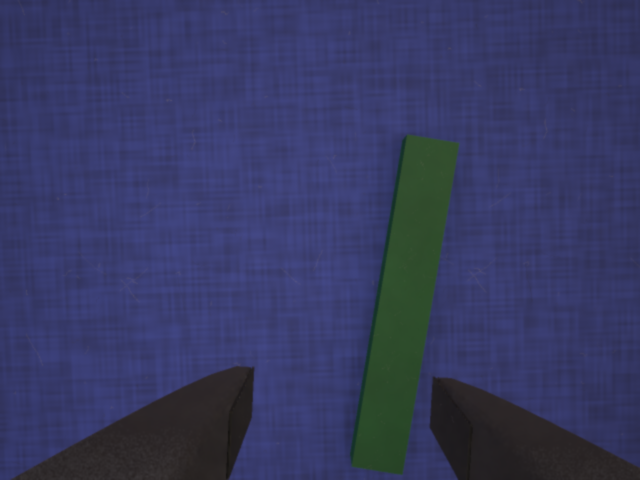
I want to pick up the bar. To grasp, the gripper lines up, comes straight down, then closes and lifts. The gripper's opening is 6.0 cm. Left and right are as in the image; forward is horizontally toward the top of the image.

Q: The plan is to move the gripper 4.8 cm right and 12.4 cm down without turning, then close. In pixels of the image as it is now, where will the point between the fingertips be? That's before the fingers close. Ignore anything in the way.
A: (400, 311)

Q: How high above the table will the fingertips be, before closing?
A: 0.9 cm

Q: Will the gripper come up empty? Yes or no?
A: No

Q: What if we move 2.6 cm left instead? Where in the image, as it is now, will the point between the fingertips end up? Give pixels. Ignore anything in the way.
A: (265, 396)

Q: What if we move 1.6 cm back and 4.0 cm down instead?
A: (336, 388)

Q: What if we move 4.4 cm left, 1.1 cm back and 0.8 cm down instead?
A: (219, 415)

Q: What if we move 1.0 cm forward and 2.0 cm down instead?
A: (339, 346)
